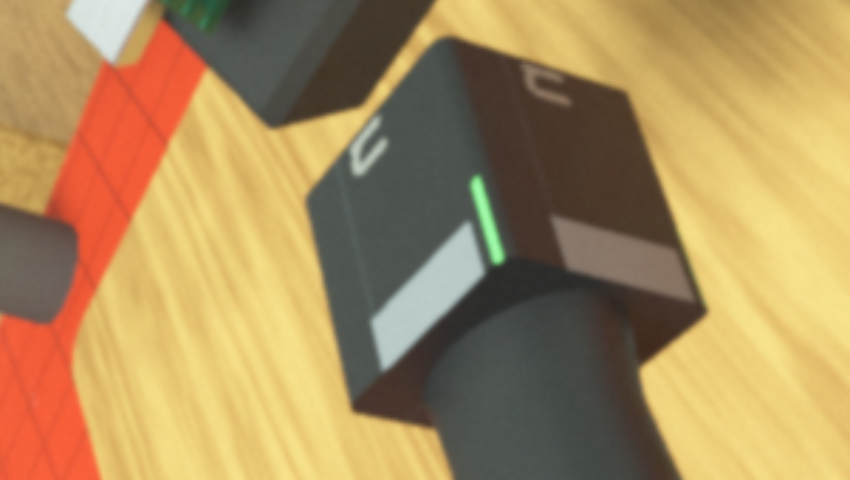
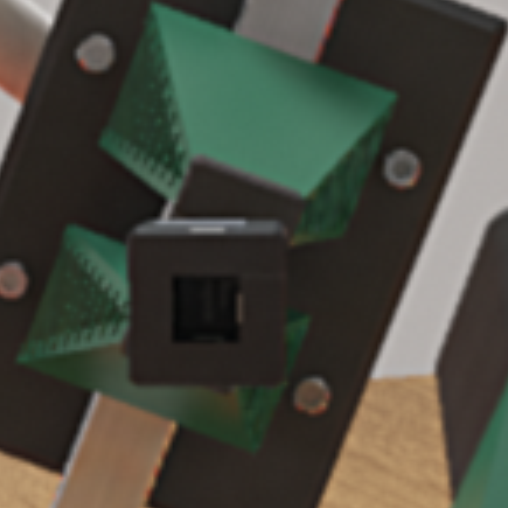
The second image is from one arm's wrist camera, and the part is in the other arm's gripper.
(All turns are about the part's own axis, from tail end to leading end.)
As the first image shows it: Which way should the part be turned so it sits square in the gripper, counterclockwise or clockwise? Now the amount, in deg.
Counterclockwise, 21 deg
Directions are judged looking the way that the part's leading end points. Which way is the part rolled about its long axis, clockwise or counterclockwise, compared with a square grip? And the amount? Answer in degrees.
Clockwise, 21 deg
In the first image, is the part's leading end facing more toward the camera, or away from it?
Away
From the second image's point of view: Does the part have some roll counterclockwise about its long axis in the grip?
Yes
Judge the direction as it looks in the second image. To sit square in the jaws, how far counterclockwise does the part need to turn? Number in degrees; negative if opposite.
-21
